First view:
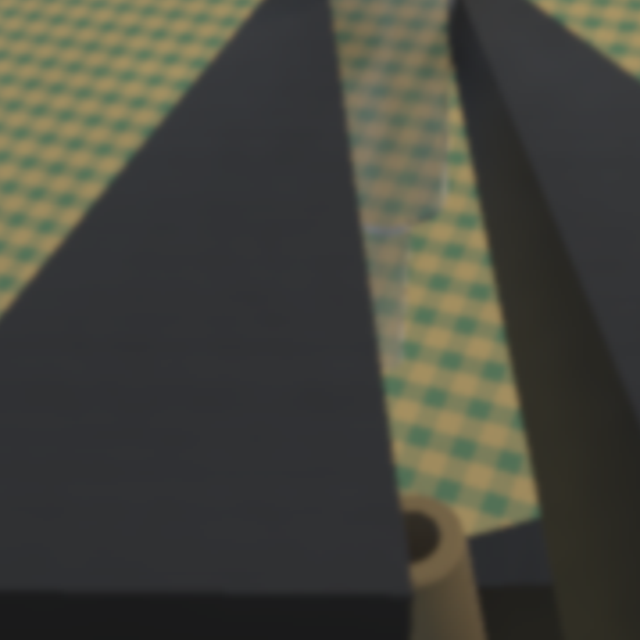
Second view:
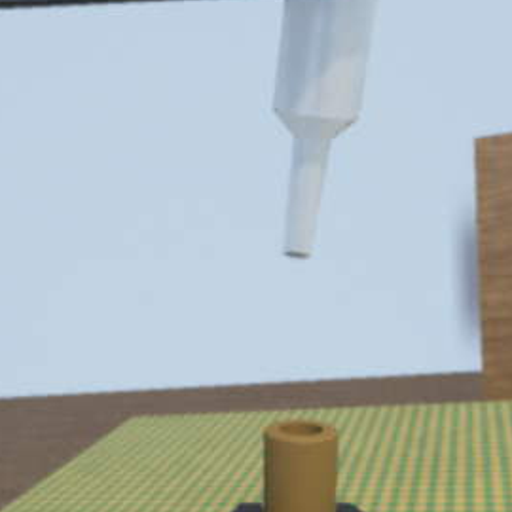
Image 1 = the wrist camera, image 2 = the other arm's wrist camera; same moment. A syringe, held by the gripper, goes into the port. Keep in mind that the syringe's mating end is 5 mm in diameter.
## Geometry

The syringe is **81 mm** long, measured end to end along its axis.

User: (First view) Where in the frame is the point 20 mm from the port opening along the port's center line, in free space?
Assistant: x=379, y=396
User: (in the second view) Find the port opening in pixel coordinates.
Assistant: x=301, y=428
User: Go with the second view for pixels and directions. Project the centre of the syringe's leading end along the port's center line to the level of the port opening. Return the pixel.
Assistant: x=292, y=431
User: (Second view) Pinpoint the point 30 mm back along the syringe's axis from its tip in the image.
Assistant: x=328, y=20
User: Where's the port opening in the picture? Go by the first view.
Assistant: x=409, y=536
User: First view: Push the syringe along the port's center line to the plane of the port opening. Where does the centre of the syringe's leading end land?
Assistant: x=422, y=549
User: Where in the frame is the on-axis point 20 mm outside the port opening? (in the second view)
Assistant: x=304, y=300
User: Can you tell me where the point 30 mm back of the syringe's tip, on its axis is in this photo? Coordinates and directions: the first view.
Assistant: x=387, y=88
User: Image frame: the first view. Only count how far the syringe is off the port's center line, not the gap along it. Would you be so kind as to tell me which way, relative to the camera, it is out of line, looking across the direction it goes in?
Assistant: Toward the camera
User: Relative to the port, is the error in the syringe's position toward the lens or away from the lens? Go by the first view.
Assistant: Toward the lens
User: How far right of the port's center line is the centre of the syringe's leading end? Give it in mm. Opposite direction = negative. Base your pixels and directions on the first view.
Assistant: 1.1
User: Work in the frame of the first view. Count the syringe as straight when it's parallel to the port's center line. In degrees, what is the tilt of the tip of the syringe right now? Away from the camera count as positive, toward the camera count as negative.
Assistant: -3°
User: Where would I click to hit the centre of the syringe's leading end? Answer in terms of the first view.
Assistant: x=381, y=356
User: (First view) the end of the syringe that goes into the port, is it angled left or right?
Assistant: left
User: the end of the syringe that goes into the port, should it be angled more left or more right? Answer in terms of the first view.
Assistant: right
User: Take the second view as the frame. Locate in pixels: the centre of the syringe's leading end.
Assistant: x=296, y=255
